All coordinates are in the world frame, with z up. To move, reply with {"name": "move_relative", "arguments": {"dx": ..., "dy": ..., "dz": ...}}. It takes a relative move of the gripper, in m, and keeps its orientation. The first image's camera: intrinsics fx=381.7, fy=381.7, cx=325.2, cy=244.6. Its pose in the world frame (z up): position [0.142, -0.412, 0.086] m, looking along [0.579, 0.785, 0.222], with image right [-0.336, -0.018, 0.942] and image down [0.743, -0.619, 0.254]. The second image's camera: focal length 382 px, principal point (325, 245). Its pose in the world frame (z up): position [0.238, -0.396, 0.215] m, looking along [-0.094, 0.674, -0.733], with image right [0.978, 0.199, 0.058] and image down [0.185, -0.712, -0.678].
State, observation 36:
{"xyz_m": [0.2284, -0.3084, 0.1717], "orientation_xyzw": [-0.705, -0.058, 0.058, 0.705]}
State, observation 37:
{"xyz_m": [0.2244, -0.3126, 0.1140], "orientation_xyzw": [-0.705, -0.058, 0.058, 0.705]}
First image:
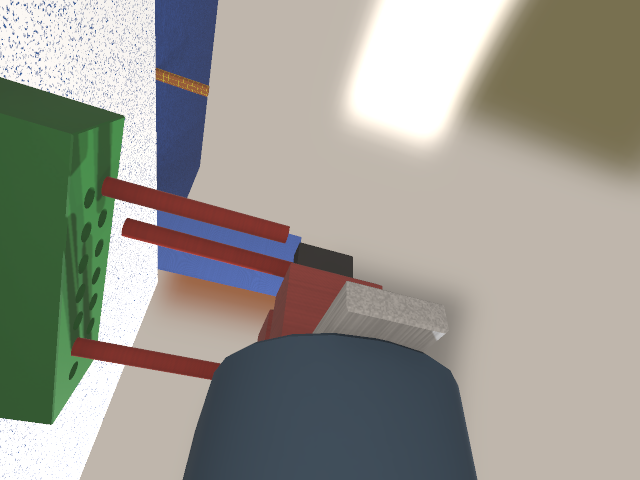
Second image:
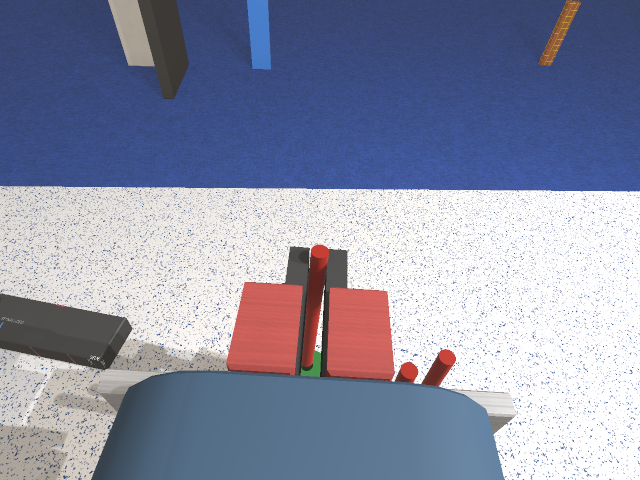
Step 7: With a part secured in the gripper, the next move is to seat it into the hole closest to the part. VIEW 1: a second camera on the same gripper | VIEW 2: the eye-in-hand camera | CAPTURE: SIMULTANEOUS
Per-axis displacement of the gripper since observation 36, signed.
[-0.0040, -0.0042, -0.0577]
